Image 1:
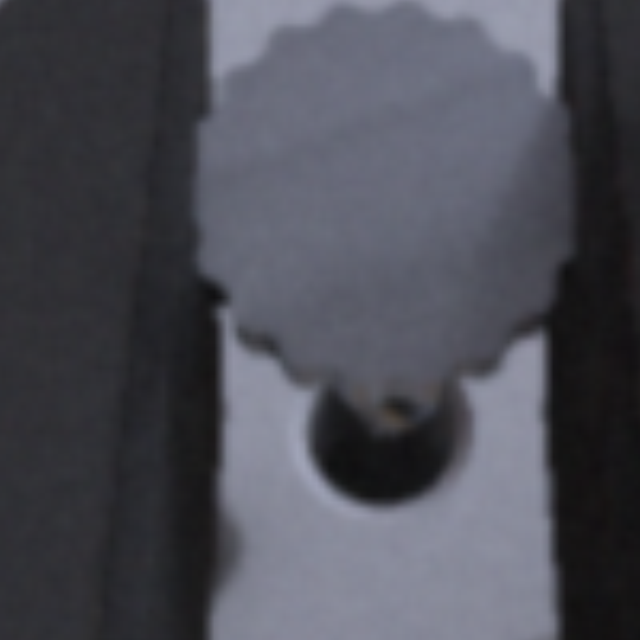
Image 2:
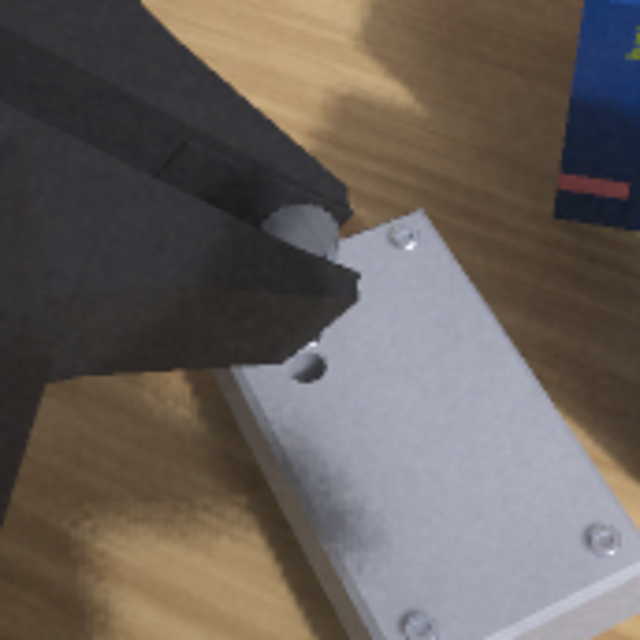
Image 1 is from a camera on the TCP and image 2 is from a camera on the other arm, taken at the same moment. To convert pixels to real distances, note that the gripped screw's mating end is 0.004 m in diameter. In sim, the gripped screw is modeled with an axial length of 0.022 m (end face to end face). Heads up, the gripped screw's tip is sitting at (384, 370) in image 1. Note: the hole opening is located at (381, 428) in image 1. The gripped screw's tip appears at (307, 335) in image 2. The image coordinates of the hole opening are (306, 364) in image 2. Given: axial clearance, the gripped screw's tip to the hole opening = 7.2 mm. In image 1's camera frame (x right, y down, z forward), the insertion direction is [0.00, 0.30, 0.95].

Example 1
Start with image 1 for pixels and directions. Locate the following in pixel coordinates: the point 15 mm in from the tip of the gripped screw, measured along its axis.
(385, 254)
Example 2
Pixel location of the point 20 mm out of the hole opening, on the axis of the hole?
(381, 292)
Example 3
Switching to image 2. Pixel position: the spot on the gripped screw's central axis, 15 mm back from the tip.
(301, 266)
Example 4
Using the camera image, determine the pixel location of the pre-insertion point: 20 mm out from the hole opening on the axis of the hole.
(298, 276)
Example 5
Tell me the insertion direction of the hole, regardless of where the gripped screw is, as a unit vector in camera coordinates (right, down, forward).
[-0.03, 0.66, 0.75]
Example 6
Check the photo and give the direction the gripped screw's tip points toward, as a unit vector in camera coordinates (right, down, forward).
[-0.03, 0.66, 0.75]
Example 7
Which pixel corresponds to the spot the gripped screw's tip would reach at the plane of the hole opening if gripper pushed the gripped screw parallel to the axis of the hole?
(309, 365)
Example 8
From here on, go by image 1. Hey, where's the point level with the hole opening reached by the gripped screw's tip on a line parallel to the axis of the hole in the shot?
(384, 413)
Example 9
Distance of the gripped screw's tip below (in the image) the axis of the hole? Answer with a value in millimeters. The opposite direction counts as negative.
-0.5
